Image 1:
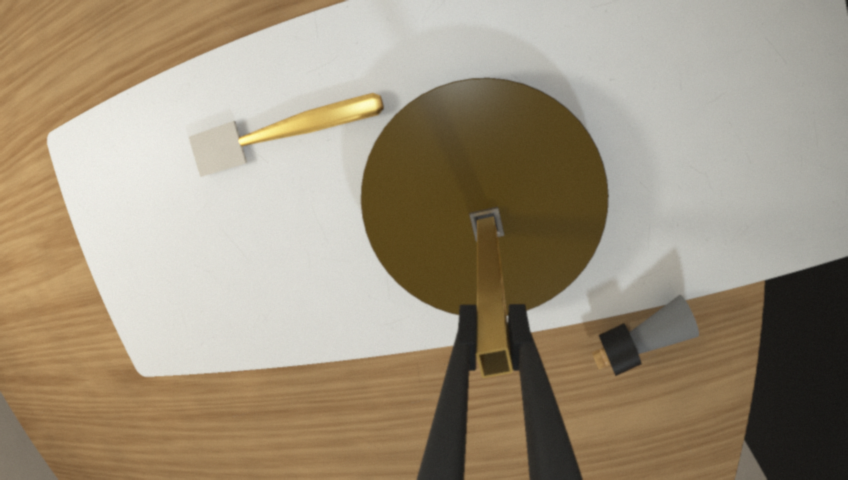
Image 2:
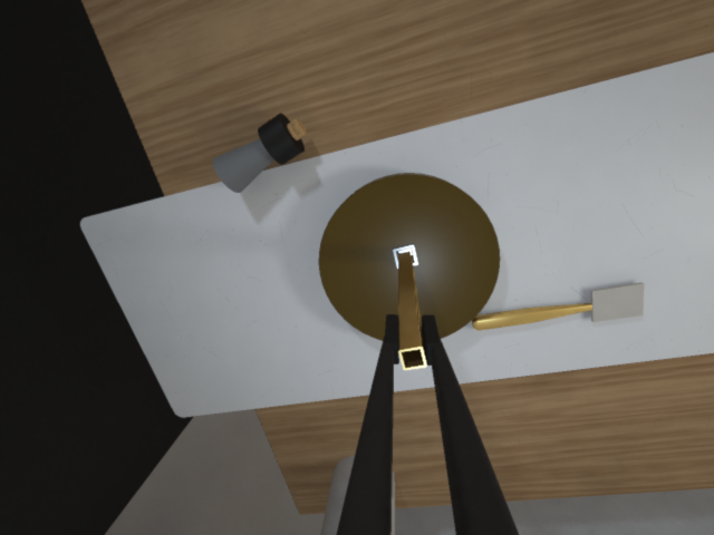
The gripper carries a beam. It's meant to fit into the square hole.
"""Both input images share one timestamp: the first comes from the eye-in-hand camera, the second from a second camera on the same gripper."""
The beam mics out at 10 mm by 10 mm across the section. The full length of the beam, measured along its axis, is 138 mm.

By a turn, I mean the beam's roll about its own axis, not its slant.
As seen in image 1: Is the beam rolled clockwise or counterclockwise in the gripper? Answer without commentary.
counterclockwise
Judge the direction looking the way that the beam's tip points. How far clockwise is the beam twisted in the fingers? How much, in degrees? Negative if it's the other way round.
-12
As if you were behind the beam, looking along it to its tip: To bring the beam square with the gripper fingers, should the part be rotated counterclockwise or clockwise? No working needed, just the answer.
clockwise
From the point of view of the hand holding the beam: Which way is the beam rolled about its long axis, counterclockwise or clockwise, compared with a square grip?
counterclockwise
